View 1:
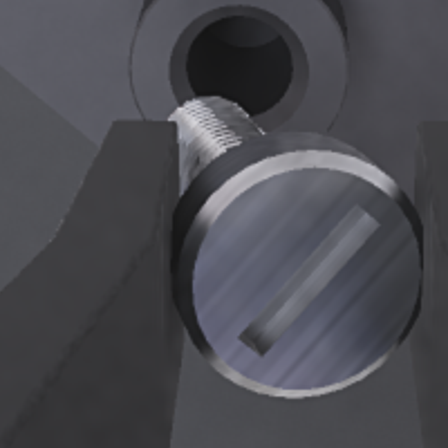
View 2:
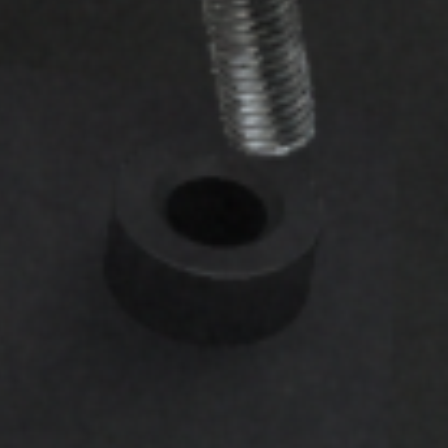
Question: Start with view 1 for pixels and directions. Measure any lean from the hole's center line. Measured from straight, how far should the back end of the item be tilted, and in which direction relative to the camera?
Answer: 10°, away from the camera
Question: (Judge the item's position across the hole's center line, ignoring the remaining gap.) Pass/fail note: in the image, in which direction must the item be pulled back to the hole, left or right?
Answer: Right
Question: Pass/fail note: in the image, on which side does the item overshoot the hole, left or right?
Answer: Left
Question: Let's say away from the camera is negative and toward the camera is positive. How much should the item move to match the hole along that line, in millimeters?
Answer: +4.5 mm
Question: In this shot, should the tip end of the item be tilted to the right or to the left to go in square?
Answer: It should be tilted to the right.
